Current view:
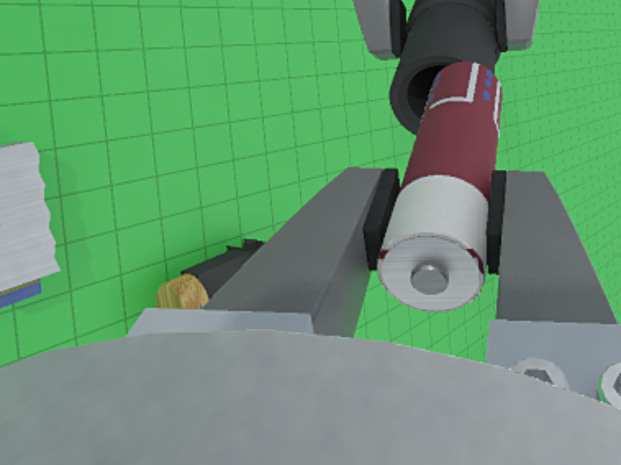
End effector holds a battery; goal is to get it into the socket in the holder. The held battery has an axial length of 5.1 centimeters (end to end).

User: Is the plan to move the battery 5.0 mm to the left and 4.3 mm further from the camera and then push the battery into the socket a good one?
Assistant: Yes. It's already straight, so go ahead.
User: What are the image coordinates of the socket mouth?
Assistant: (440, 100)
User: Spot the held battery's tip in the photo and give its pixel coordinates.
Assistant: (467, 92)
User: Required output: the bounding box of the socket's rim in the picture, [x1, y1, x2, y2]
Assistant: [405, 69, 476, 130]
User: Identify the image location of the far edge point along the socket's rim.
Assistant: (436, 129)
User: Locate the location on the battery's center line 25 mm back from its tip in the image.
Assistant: (452, 164)
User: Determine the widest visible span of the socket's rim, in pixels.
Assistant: 71 px
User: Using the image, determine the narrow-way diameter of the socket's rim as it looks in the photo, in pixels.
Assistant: 60 px
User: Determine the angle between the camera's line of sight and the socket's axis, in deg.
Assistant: 30.8°
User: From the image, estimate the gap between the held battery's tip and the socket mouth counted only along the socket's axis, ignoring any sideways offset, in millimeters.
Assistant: 2.4 mm
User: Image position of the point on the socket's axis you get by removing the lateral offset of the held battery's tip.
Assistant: (439, 106)
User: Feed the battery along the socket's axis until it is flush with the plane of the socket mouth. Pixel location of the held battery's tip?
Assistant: (467, 86)
